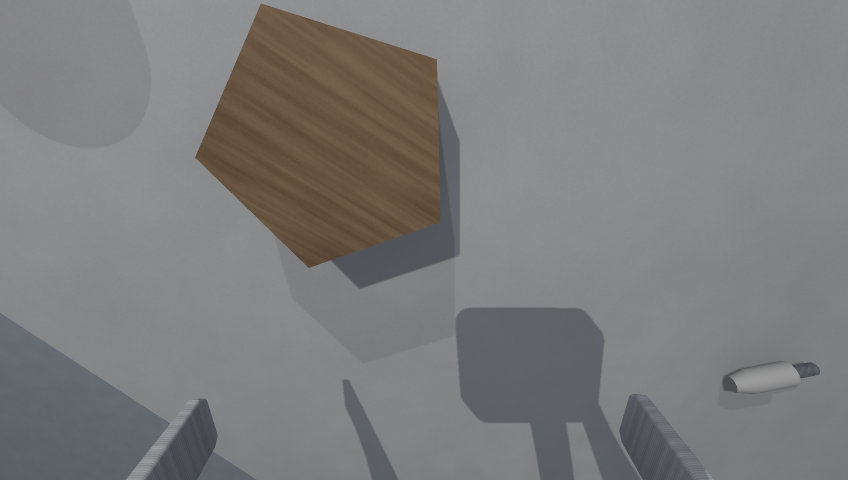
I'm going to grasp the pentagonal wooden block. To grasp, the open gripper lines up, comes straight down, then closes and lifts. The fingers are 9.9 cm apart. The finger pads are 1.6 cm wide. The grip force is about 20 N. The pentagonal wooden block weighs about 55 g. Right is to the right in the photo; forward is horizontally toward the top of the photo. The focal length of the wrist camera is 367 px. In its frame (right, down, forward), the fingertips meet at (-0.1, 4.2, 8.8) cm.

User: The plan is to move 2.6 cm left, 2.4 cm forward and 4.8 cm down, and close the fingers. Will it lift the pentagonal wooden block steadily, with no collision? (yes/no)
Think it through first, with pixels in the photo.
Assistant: Open fingertips: (190, 244) and (488, 243)
Their height above the table: 1.6 cm
Way in: clear.
The fingers overlap it by 1.5 cm from their tips.
They meet a corner or a slope.
That's too steep for friction to hold.
Answer: no

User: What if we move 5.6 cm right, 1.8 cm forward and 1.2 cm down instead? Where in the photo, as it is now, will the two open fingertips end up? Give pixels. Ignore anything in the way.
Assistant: (446, 324) and (835, 321)

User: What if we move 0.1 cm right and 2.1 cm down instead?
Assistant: (254, 357) and (591, 354)
